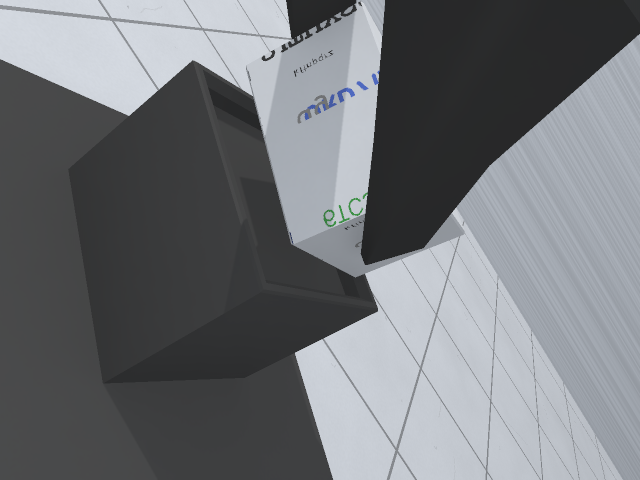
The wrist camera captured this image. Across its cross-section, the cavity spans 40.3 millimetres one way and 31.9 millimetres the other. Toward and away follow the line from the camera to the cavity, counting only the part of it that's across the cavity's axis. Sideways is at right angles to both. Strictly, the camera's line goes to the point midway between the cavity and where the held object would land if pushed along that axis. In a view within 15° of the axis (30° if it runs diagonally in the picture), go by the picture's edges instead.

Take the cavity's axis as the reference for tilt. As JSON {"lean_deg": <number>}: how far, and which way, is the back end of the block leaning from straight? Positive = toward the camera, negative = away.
{"lean_deg": -5.6}

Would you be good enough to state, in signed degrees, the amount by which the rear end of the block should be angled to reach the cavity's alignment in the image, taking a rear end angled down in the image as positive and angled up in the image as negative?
-8.0°

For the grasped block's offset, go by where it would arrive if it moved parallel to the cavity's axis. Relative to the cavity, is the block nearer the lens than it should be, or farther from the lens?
Nearer

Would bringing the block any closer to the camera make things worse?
Yes

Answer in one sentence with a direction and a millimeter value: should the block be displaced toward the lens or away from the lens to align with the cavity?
It should be displaced 2.3 mm away from the lens.

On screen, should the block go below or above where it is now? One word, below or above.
below

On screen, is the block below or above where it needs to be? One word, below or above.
above

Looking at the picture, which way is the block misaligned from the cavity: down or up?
Up
